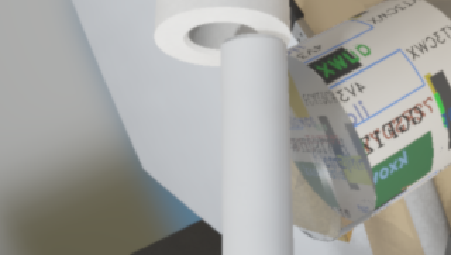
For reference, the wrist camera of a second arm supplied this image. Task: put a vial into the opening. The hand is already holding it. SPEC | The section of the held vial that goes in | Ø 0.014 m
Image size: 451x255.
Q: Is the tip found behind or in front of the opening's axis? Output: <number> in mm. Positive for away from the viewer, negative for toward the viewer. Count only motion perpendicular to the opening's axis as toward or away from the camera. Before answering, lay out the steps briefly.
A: Tip at (253, 42), opening at (222, 39)
Gap along the axis ≈ 1.0 mm
Pushed straight in, it lands at (253, 38)
Its miss has a component of 0.7 px toward the viewer
Scale that way ≈ 2.03 px/mm
Offset = 0.7 / 2.03 = 0.3 mm
So: -0.3
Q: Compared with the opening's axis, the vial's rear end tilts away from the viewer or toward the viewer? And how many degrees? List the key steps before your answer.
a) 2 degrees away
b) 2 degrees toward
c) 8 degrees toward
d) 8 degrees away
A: If it were straight, the vial would be seen about 65° from end-on
It's seen about 73° from end-on
Its rear end leans 73 - 65 = 8° away from the viewer, so its tip points toward the viewer
So: d
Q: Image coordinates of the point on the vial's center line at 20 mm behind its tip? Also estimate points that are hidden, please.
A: (255, 135)
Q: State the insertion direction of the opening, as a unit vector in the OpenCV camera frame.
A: [0.00, -0.84, 0.54]
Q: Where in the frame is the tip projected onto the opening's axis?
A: (222, 43)
